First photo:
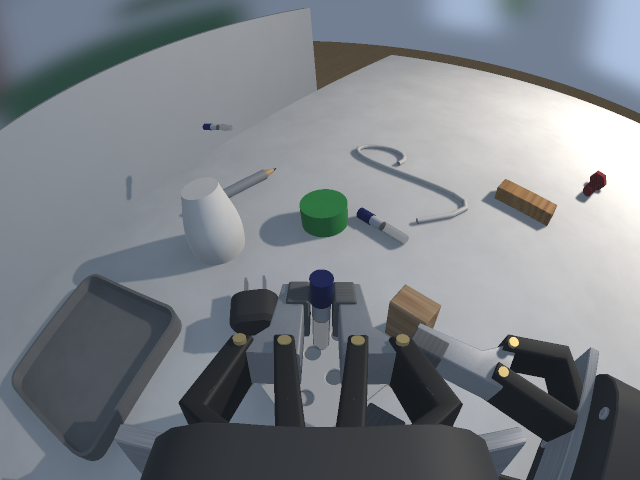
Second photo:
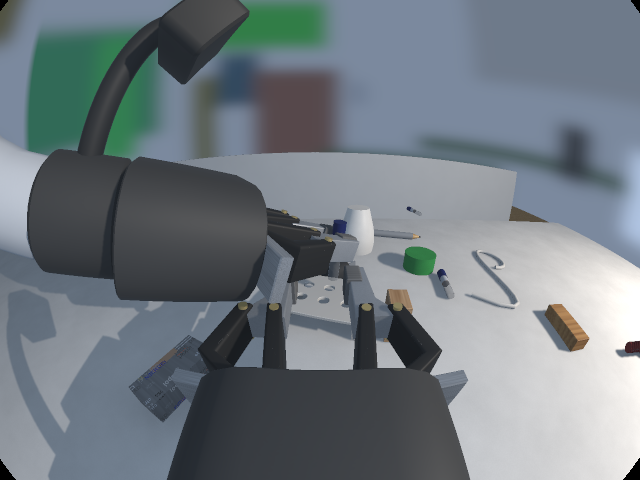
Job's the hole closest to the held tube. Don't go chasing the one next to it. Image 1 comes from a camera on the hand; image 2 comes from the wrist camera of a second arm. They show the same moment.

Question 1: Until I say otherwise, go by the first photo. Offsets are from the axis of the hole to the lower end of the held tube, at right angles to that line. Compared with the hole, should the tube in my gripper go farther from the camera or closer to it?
It should go farther from the camera.
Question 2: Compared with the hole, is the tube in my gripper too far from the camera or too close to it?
It's too close to the camera.
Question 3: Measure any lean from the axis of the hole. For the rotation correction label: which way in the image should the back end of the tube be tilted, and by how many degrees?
Left, 5°
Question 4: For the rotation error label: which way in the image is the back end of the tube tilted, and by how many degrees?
Right, 5°
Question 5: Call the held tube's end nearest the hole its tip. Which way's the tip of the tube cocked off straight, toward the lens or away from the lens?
Toward
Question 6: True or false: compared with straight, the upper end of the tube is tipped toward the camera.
False
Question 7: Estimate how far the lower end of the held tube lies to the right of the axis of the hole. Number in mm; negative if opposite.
+5
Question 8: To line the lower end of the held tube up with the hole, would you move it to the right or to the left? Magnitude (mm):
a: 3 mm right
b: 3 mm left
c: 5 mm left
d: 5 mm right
c
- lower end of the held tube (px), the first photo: (321, 343)
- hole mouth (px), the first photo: (312, 352)
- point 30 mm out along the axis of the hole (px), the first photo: (306, 323)
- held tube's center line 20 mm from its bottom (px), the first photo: (321, 320)
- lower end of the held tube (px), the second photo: (332, 278)
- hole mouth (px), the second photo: (329, 287)
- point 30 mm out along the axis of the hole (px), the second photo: (330, 256)
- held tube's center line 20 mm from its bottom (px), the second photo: (335, 256)
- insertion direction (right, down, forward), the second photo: [0.00, 0.93, 0.36]
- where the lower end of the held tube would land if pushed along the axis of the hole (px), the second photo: (332, 291)
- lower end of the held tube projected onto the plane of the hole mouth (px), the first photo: (322, 355)
